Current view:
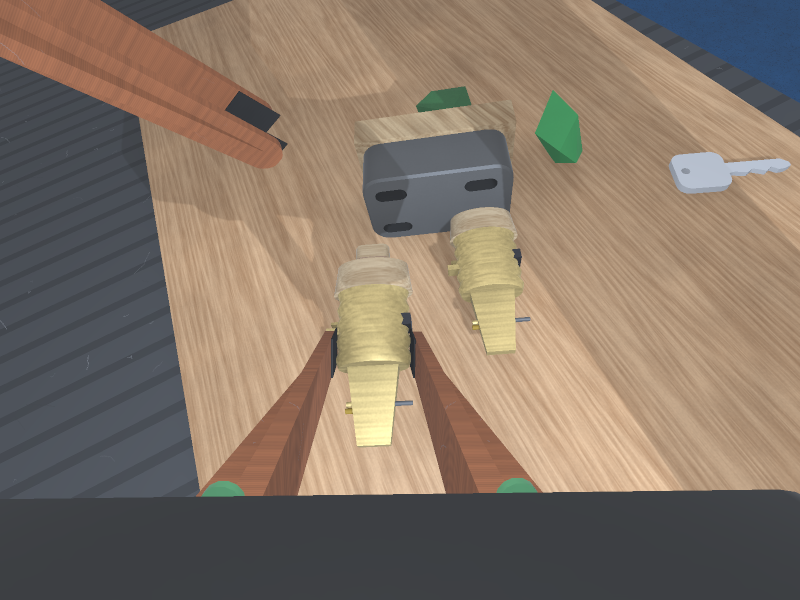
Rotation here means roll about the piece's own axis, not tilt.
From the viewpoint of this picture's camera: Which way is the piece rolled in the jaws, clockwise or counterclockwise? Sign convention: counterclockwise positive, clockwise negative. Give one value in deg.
8
